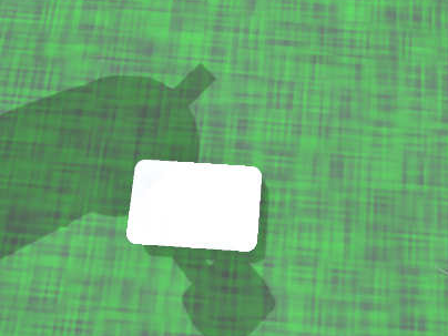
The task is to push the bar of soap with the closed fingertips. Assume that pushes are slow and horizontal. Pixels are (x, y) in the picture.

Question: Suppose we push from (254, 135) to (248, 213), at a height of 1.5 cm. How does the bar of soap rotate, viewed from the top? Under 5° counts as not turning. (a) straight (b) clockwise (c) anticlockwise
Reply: b
